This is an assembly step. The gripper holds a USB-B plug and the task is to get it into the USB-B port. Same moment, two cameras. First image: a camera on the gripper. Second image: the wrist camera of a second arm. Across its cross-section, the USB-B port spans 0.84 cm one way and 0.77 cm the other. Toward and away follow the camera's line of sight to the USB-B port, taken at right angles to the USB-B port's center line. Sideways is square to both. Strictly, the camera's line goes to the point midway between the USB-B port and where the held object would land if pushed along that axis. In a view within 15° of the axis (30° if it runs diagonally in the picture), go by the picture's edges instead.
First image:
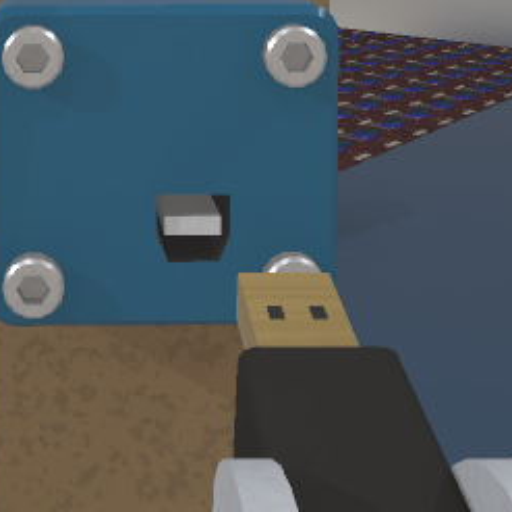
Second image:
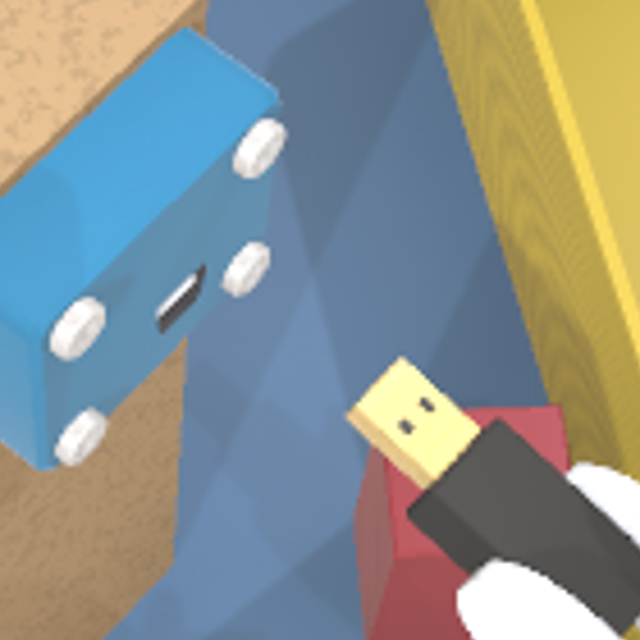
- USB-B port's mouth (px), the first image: [193, 228]
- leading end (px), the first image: [280, 306]
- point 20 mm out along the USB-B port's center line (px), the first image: [223, 305]
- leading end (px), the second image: [369, 390]
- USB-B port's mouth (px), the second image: [180, 301]
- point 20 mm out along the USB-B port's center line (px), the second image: [317, 405]
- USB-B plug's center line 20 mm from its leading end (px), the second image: [503, 515]
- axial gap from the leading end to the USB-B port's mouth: 23.5 mm
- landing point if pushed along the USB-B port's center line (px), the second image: [207, 269]
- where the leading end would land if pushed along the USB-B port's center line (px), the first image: [233, 215]

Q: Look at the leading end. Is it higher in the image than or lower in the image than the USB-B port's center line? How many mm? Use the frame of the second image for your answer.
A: higher, 4.7 mm

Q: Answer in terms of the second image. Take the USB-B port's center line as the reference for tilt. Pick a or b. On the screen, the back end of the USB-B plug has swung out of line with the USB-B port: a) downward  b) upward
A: a

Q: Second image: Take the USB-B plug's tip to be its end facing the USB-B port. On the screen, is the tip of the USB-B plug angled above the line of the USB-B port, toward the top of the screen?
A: Yes

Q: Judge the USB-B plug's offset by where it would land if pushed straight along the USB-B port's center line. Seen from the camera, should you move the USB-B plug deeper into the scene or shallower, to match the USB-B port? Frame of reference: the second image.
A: Shallower

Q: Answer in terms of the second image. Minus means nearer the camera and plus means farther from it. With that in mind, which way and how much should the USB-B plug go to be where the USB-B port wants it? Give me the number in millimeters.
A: -0.6 mm

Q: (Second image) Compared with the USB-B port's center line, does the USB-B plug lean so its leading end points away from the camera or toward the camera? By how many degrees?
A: toward, 11°

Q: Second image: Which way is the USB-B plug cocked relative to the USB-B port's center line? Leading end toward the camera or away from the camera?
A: toward
